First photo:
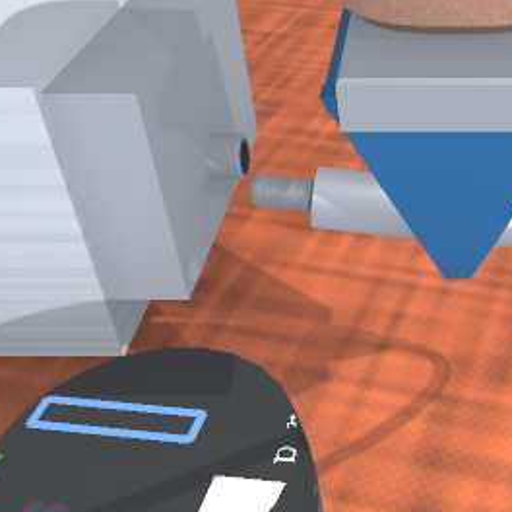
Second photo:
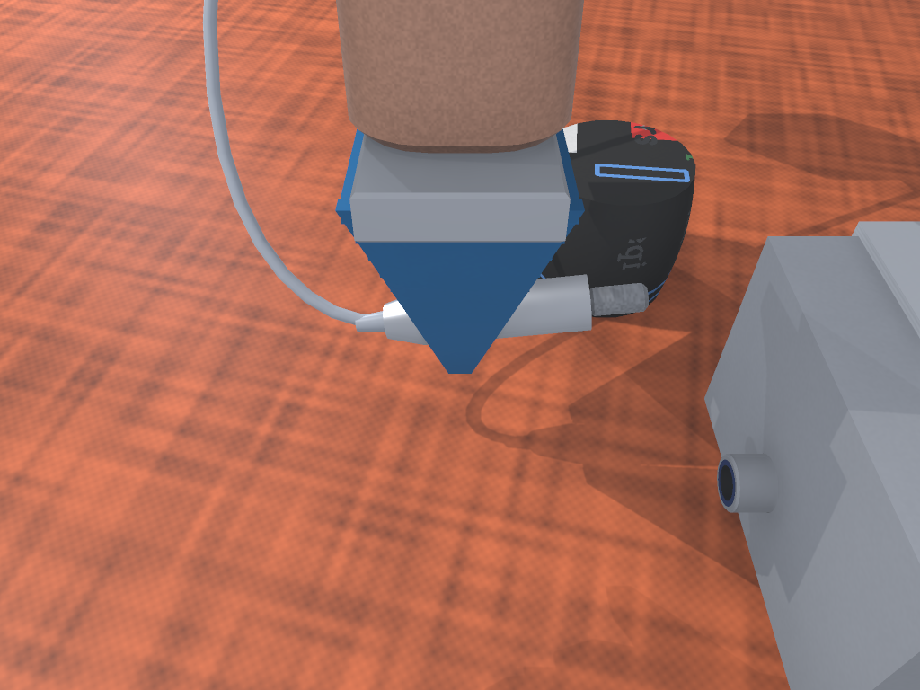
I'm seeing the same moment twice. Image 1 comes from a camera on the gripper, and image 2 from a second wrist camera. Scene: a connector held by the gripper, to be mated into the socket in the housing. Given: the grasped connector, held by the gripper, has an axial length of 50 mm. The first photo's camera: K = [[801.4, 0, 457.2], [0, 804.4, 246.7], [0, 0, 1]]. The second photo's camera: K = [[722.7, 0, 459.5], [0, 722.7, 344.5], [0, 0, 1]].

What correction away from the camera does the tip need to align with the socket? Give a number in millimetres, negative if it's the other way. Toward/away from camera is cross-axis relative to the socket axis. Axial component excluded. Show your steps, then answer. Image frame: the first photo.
The first photo: tip at [251, 189], socket at [244, 157]
The second photo: tip at [646, 296], socket at [726, 482]
Let g be the gap along the axis, d the offset away from the first photo's camera, and s the offset downward in the first photo
s ≈ 6.1 mm
In the first photo it looks 1.0 mm out along the axis: 0.97 g + 0.26 d = 1.0
In the second photo it looks -34.8 mm across the axis (down is positive): 1.0 d + 0.02 s = -34.8
Solving: g = 10.4 mm, d = -34.9 mm
Final answer: +34.9
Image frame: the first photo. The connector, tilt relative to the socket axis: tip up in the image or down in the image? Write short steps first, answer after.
Tip at [251, 189]
20 mm back along its center line: [367, 202]
If it were straight, that would be at [367, 189]
The difference has a component of 13.6 px down in the image
At about 5.79 px/mm, that's 13.6 / 5.79 = 2.3 mm
Its back end leans asin(2.3 / 20) = 7° that way, so its tip points up in the image
Final answer: up
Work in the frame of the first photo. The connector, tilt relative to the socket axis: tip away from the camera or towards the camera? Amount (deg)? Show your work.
If it were straight, the connector would be seen about 76° from end-on
It's seen about 80° from end-on
Its back end leans 80 - 76 = 4° away from the camera, so its tip points towards the camera
Final answer: towards, 4°
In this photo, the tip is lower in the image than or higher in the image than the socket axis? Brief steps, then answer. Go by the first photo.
Tip at [251, 189], socket at [244, 157]
Gap along the axis ≈ 10.3 mm
Pushed straight in, it lands at [192, 189]
Its miss has a component of 31.8 px down in the image
Scale that way ≈ 5.2 px/mm
Offset = 31.8 / 5.2 = 6.1 mm
Final answer: lower
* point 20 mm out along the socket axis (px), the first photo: [337, 157]
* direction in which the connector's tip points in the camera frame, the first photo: [-0.99, -0.11, -0.08]
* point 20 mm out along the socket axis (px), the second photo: [610, 482]
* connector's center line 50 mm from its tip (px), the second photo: [389, 321]
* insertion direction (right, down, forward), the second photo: [1.00, 0.00, 0.00]
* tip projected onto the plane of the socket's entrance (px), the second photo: [701, 296]
